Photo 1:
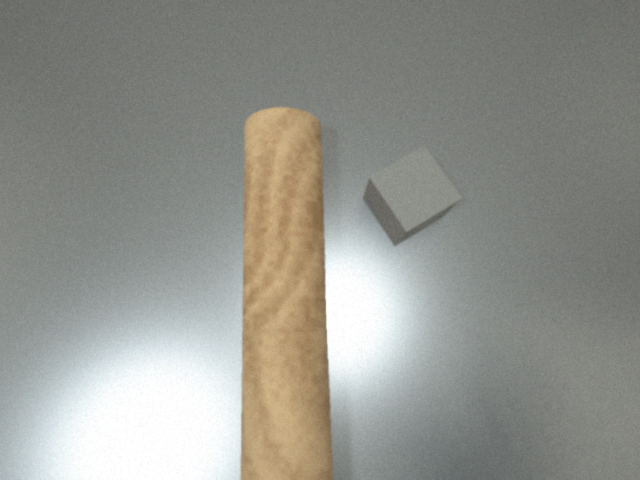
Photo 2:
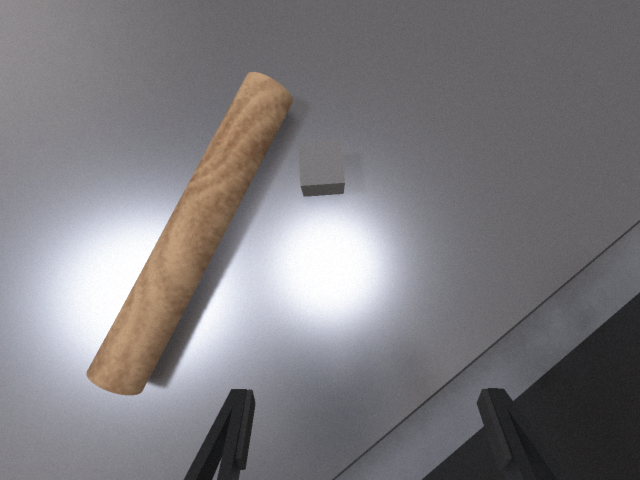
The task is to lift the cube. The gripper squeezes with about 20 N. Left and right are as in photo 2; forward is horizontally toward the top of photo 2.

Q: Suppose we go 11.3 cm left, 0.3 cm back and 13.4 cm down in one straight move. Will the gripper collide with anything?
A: Yes.
